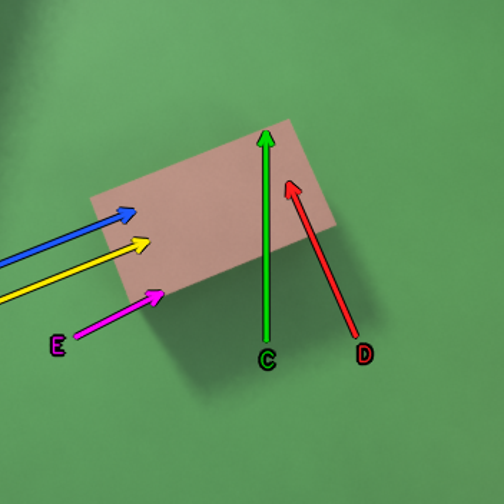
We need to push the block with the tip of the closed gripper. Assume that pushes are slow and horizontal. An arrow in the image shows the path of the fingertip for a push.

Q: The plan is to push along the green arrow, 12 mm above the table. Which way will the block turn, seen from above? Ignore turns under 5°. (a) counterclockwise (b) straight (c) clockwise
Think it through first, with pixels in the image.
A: The push goes from [266, 340] to [265, 133].
In the image, it goes mostly up.
The center of mass is at [209, 215].
The push's line passes right of the center of mass.
Pushing up, right of the center of mass, turns it counterclockwise.
Answer: a
